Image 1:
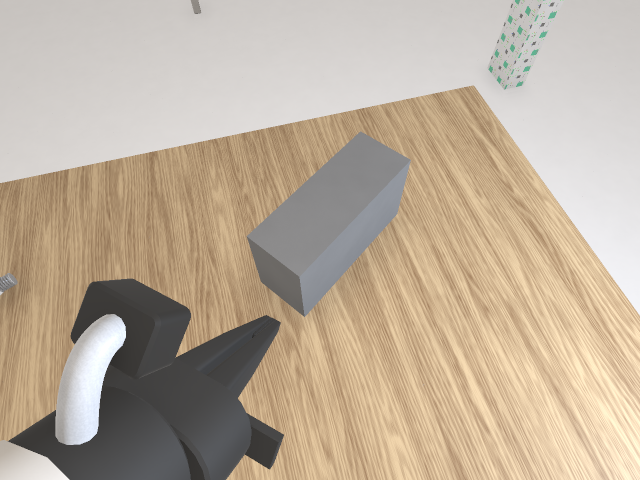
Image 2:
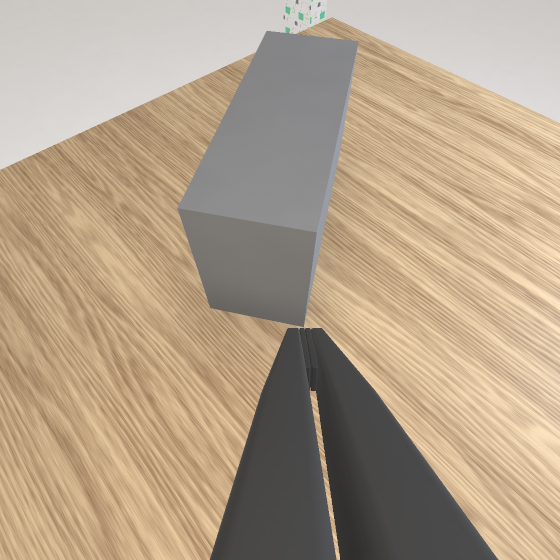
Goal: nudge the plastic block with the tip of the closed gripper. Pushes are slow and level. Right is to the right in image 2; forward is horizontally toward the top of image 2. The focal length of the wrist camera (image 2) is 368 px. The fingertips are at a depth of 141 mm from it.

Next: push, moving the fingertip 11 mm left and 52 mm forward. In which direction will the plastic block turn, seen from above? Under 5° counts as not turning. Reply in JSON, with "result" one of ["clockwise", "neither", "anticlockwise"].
{"result": "neither"}

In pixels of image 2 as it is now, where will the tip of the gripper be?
(276, 232)
